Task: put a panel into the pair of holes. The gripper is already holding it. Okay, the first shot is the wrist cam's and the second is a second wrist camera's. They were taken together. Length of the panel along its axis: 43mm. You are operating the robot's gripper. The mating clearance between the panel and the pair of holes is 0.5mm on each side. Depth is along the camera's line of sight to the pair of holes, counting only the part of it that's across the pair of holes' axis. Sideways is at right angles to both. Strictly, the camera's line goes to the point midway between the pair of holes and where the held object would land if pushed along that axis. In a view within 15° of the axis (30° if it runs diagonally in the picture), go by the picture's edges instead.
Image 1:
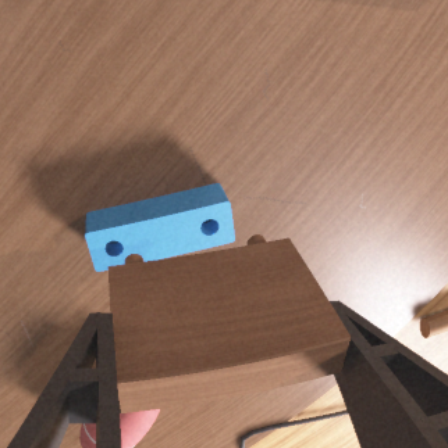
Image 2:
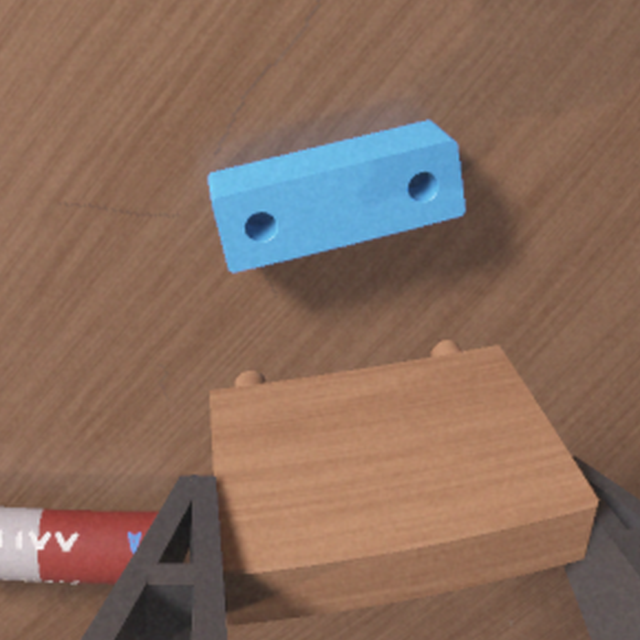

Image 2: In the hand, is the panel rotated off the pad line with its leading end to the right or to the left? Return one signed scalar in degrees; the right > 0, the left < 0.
0
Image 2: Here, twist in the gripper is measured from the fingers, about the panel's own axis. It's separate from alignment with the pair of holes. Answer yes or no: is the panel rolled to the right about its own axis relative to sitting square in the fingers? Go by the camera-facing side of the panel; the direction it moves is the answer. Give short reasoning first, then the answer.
Across its leading end, its midline runs from x=235, y=383 to x=458, y=348
Square in the fingers, that would run from x=234, y=368 to x=456, y=363
So it's rolled about 9° to the left
Final answer: no
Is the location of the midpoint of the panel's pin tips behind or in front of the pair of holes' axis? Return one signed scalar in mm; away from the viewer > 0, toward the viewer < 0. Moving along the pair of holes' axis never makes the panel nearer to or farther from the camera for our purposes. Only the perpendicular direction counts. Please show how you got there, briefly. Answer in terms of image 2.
Image 2: leading end at x=349, y=367, pair of holes at x=343, y=207
Image 1: leading end at x=195, y=251, pair of holes at x=161, y=238
Let g be the gap along the axis, d the offset away from image 2's camera, and s the offset to the right in image 2
s ≈ -10.1 mm
In image 2 it looks 21.9 mm out along the axis: 0.42 g + 0.9 d + 0.08 s = 21.9
In image 1 it looks 4.9 mm out along the axis: 0.53 g - 0.82 d + 0.19 s = 4.9
Solving: g = 30.1 mm, d = 11.2 mm
Final answer: 11.2
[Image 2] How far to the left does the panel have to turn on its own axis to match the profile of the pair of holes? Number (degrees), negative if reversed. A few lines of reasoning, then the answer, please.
Across its leading end, its midline runs from x=235, y=383 to x=458, y=348
Matched to the pair of holes, that would run from x=237, y=392 to x=457, y=339
So it's rolled about 6° to the right
Final answer: 6
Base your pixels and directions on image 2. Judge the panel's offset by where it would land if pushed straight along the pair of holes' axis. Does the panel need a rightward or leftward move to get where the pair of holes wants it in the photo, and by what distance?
Rightward, 10.1 mm
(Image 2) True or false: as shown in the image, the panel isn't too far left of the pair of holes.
False
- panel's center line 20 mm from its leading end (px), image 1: x=212, y=302
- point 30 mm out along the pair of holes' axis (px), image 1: x=174, y=297
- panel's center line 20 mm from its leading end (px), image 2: x=376, y=447
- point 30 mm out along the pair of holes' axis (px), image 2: x=385, y=283
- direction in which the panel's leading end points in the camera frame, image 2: [0.02, -0.34, 0.94]
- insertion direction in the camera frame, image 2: [0.00, -0.35, 0.94]
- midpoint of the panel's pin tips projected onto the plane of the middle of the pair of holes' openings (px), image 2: x=316, y=279
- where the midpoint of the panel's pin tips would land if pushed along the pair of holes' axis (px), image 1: x=178, y=197
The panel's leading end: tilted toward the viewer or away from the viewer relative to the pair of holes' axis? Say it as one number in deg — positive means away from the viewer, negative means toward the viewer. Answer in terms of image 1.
-1
